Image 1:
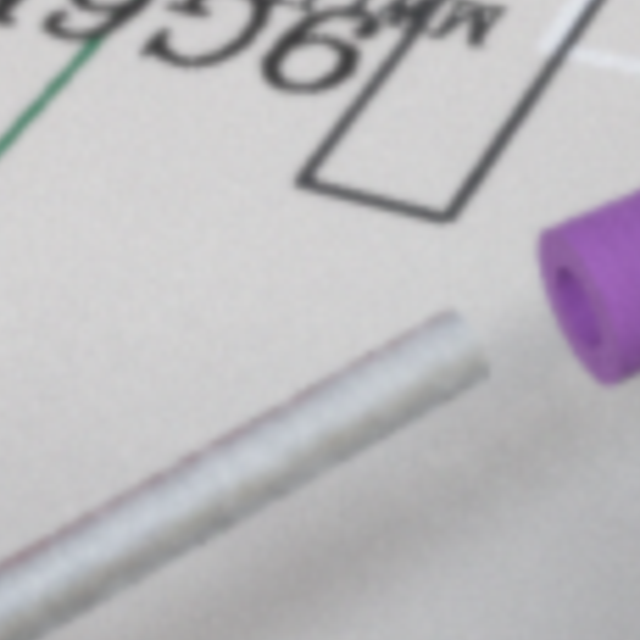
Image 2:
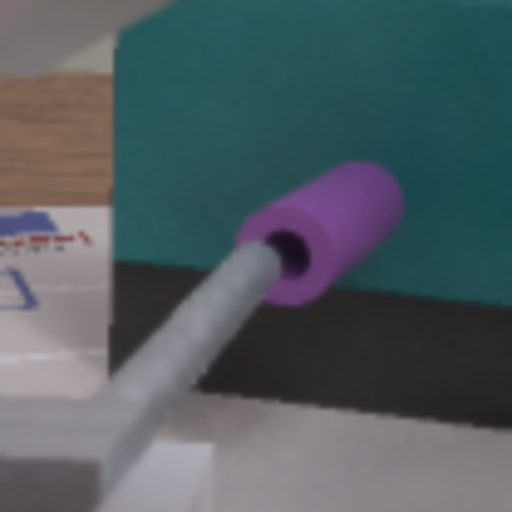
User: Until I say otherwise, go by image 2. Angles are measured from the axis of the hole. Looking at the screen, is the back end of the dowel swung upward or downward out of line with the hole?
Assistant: downward

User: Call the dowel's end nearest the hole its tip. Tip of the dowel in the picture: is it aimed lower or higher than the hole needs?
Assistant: higher

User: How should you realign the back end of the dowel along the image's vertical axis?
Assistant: Tilt it up

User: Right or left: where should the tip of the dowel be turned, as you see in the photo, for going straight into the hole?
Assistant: right

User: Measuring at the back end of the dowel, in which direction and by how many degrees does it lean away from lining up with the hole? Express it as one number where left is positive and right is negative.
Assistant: -7.0°

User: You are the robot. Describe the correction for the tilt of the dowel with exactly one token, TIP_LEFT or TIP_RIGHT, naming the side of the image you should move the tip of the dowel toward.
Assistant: TIP_RIGHT

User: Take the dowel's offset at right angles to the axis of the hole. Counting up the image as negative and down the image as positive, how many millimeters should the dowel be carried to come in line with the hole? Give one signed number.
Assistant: +1 mm

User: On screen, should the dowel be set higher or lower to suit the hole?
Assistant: lower

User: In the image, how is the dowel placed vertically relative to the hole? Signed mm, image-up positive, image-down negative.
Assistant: +1 mm
